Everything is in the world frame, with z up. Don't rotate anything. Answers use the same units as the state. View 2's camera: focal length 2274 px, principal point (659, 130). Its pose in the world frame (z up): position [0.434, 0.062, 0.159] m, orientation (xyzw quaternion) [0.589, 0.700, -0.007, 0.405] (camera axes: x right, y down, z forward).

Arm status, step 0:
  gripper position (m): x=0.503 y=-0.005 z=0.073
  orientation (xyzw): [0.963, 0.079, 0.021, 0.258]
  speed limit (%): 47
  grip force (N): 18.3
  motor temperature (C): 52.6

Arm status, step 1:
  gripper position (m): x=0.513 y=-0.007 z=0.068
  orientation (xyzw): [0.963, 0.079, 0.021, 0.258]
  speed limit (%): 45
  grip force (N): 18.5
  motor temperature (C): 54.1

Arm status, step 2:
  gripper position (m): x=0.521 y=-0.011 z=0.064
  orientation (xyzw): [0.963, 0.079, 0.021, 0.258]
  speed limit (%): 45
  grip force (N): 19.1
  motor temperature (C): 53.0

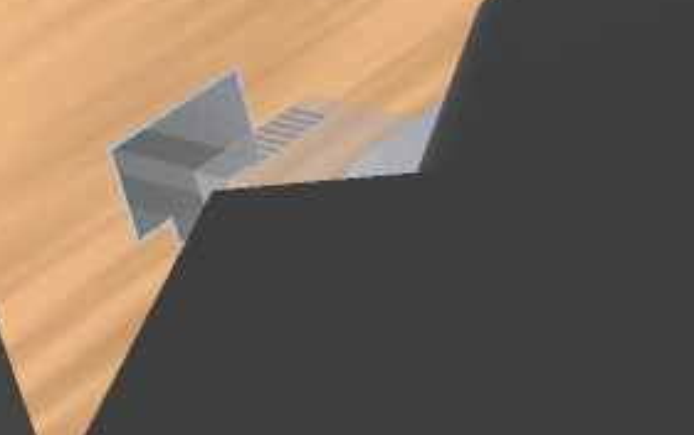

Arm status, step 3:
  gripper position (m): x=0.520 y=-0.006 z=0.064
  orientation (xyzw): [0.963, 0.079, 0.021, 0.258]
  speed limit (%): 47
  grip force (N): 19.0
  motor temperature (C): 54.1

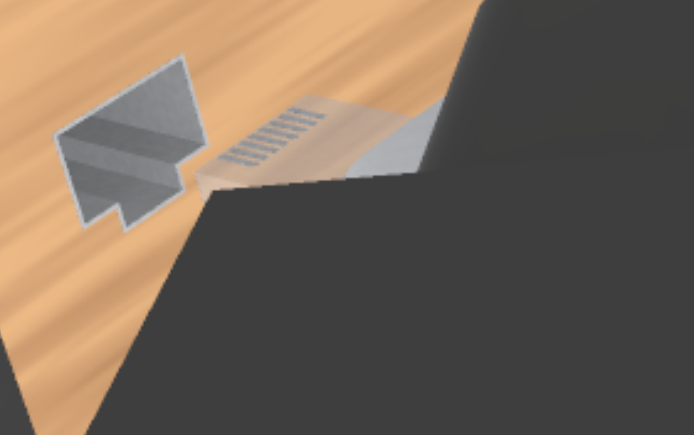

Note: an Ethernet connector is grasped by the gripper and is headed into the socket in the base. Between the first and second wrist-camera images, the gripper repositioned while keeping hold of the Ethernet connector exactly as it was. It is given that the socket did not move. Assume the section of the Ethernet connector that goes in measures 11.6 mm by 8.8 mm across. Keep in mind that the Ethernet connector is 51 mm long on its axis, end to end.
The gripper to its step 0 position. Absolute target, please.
x=0.503 y=-0.005 z=0.073

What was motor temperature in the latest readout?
54.1 C
